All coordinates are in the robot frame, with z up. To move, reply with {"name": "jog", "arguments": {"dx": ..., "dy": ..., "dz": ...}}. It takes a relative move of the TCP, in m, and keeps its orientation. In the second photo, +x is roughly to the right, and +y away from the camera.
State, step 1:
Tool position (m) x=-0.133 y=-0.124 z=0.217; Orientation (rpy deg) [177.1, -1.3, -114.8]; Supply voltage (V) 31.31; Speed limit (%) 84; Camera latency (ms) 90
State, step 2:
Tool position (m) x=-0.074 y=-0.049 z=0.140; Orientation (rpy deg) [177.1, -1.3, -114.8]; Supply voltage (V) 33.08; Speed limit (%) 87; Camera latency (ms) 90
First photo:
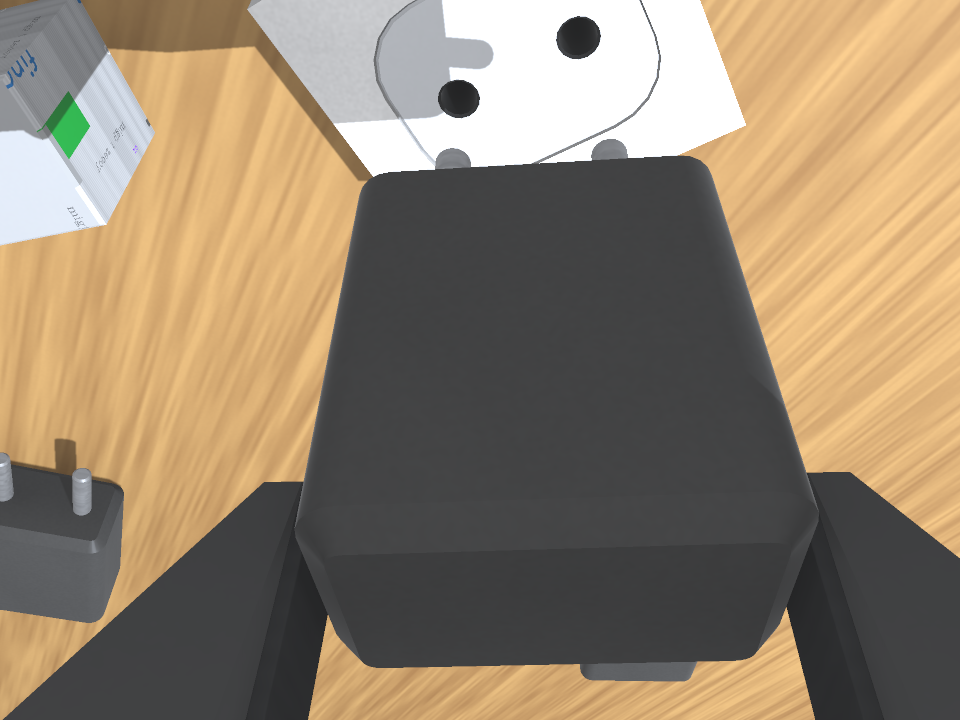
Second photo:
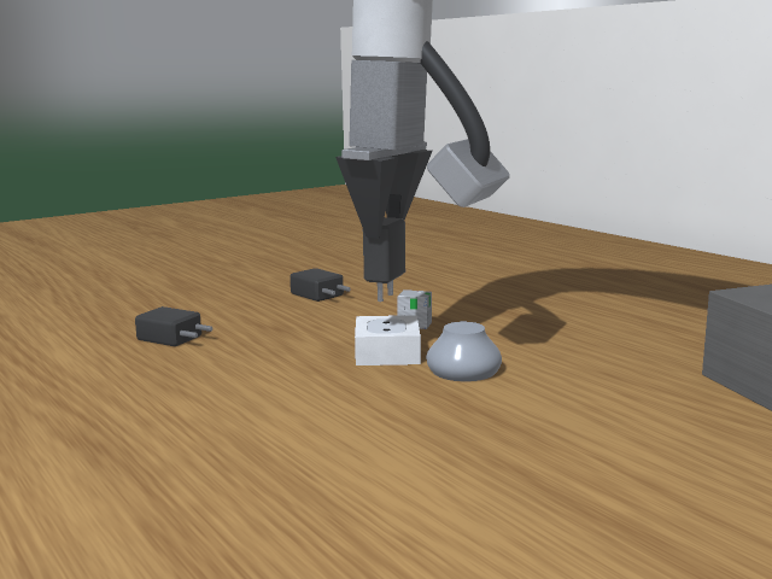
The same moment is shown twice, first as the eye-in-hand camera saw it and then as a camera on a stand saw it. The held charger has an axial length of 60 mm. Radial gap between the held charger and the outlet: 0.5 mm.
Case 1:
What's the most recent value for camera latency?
90 ms
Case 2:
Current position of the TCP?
x=-0.074 y=-0.049 z=0.140
